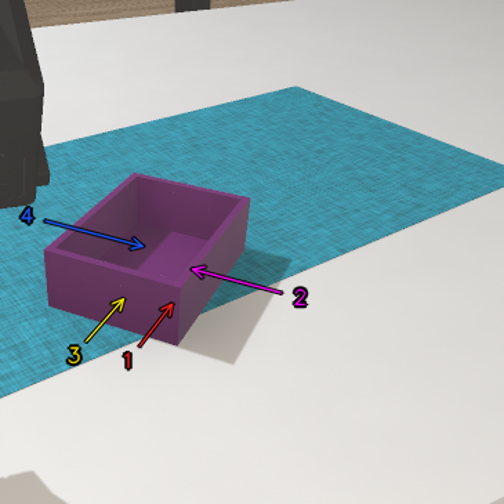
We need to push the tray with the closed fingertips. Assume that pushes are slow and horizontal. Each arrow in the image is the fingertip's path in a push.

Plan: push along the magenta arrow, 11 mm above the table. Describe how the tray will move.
It slides along with almost no turn.

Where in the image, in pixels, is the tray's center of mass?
(153, 256)

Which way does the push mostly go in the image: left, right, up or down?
left

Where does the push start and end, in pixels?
From (281, 292) to (192, 269)
